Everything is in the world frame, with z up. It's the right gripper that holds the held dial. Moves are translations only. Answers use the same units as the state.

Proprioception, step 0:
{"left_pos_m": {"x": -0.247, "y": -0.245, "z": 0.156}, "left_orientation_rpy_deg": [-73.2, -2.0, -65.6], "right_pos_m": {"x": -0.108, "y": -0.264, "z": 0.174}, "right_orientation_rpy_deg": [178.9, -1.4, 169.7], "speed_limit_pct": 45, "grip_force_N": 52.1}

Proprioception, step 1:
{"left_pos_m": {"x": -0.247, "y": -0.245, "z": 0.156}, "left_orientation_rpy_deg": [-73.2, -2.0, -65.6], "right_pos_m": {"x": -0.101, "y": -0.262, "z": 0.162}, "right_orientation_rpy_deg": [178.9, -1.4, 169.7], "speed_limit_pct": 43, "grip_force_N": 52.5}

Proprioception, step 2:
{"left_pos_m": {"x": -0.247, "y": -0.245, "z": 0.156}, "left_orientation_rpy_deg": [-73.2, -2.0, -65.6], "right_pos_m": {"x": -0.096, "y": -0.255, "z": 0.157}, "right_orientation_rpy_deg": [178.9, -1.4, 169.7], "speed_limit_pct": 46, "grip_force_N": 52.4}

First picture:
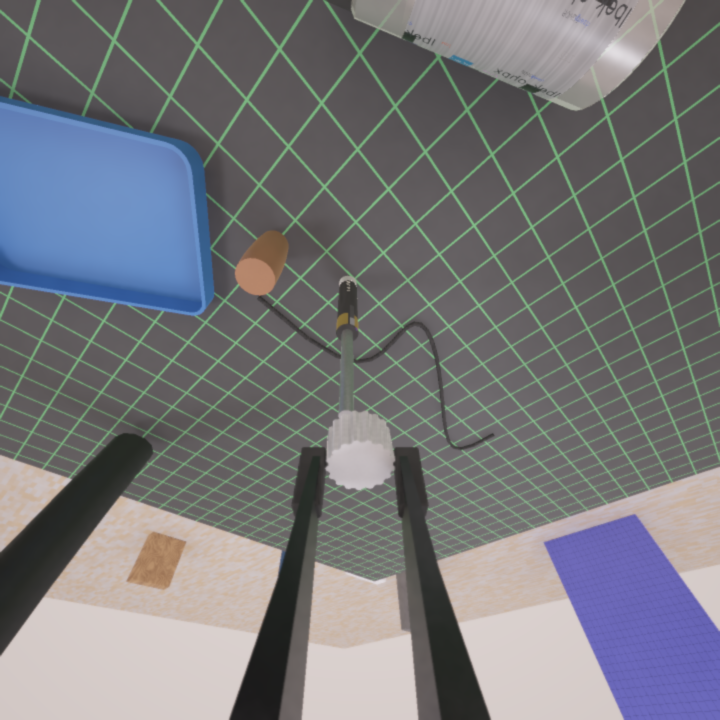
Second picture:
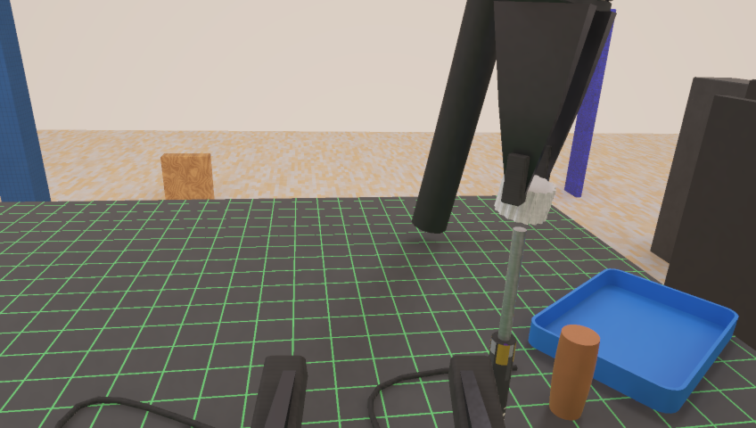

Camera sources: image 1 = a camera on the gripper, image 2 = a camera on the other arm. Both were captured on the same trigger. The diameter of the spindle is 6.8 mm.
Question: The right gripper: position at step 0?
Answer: {"x": -0.108, "y": -0.264, "z": 0.174}
